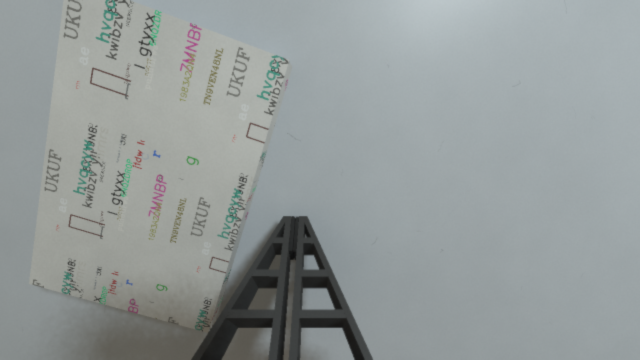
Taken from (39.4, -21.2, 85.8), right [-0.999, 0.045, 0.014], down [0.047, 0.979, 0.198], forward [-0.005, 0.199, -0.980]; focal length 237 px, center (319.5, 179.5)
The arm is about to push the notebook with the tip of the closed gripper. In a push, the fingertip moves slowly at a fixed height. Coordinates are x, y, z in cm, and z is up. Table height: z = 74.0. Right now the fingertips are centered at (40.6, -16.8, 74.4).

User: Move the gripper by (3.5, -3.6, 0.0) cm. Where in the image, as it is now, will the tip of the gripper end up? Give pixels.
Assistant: (216, 153)

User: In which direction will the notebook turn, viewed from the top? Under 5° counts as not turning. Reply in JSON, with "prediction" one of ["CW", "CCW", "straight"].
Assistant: {"prediction": "CCW"}

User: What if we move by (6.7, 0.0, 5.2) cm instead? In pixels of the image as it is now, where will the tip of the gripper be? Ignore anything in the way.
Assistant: (48, 299)
